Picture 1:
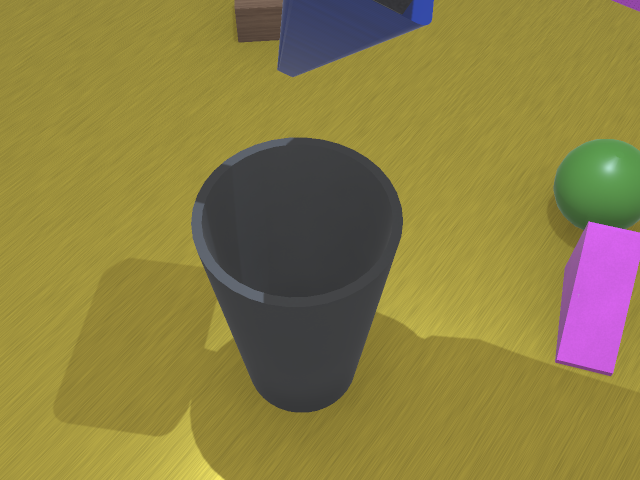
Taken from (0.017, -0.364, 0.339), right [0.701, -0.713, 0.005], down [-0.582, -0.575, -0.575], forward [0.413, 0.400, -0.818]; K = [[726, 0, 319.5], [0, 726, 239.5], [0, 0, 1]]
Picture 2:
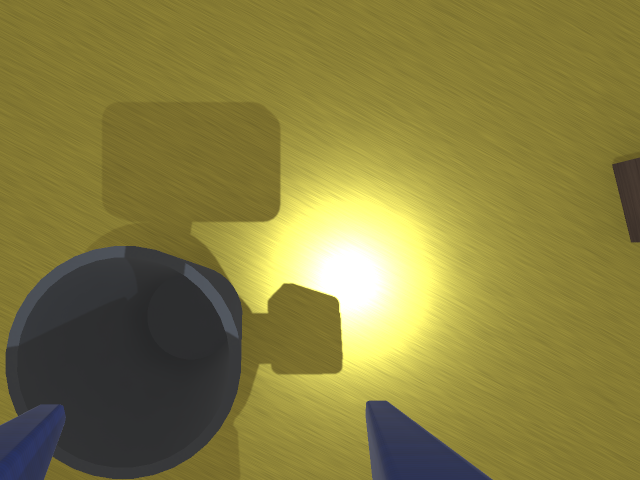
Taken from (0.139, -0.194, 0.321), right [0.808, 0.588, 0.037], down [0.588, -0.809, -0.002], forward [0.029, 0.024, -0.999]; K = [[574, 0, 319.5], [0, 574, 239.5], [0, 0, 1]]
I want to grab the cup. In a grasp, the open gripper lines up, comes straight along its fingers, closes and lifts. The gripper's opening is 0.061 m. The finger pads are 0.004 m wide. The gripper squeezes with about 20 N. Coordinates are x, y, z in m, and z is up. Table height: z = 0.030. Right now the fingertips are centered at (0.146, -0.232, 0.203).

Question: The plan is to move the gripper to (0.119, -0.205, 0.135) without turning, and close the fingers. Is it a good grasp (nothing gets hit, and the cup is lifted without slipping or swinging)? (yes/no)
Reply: no

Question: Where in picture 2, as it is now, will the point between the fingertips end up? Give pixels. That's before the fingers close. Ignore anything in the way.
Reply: (228, 232)

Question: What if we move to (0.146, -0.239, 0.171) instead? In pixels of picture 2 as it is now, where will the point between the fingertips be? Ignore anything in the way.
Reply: (217, 396)

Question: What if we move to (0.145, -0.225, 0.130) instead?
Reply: (258, 328)

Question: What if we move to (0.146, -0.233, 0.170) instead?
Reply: (233, 374)
